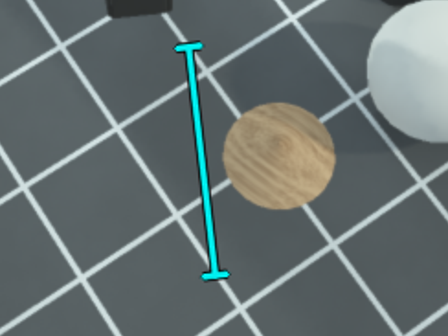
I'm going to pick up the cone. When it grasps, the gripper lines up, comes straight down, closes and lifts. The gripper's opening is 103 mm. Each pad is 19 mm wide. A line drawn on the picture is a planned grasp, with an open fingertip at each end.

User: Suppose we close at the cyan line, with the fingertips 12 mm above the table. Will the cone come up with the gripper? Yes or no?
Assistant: No
